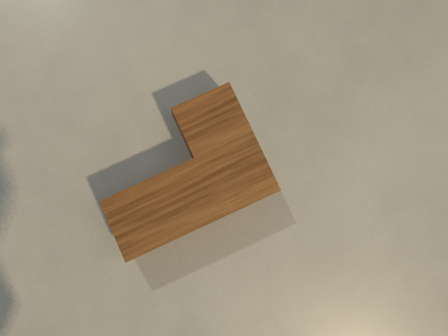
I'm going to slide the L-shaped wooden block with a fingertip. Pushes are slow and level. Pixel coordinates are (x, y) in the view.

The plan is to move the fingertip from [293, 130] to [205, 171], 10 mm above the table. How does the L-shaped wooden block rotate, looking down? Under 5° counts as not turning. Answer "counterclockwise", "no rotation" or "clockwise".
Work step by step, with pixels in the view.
In the view, it goes mostly left.
The center of mass is at [195, 176].
The push's line passes through the center of mass.
Pushing left, through the center of mass, slides it with almost no turn.
Answer: no rotation
